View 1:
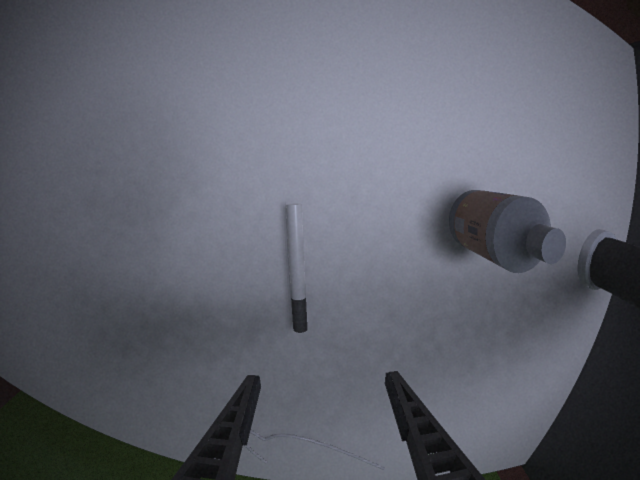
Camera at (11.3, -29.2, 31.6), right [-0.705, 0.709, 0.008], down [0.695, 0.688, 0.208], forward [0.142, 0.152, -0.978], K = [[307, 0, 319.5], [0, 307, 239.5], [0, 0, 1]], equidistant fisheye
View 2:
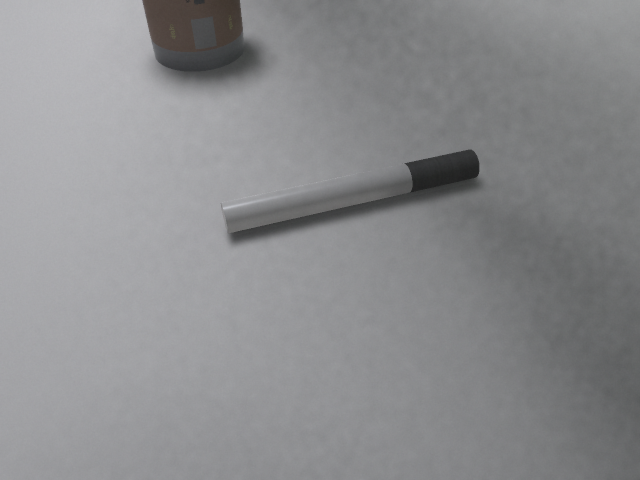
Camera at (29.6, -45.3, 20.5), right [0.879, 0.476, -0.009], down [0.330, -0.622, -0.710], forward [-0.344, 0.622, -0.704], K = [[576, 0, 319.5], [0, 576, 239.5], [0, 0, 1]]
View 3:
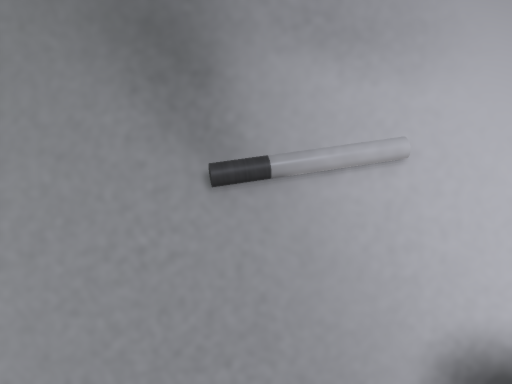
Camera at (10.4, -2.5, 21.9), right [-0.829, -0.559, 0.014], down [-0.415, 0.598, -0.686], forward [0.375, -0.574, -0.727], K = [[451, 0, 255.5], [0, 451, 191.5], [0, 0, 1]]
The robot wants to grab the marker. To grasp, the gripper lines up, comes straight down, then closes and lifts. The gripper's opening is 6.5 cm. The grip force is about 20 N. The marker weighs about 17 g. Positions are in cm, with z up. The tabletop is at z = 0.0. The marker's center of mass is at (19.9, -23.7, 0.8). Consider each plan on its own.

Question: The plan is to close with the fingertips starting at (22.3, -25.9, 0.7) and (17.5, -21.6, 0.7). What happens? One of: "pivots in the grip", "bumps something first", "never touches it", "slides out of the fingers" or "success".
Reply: success

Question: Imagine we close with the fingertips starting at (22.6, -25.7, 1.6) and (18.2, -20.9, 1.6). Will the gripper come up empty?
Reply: Yes

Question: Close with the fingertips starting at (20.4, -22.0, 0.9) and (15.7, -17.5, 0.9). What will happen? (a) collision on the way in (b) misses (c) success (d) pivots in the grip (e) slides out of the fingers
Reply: a

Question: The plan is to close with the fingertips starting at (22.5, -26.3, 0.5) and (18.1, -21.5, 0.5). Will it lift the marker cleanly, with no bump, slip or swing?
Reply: Yes

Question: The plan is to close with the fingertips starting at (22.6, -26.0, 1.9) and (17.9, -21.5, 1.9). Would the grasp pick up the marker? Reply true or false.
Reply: false

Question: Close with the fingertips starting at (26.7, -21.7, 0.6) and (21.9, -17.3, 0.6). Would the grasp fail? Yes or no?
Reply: No

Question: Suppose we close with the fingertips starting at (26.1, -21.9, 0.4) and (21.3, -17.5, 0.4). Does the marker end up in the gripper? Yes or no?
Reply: Yes

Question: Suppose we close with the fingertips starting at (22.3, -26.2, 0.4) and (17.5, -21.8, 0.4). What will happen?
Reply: It's held firmly, and lifts cleanly.

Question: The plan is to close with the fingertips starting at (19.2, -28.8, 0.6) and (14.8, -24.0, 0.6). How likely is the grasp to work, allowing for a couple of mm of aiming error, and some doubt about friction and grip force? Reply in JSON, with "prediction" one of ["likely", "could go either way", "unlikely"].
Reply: {"prediction": "likely"}
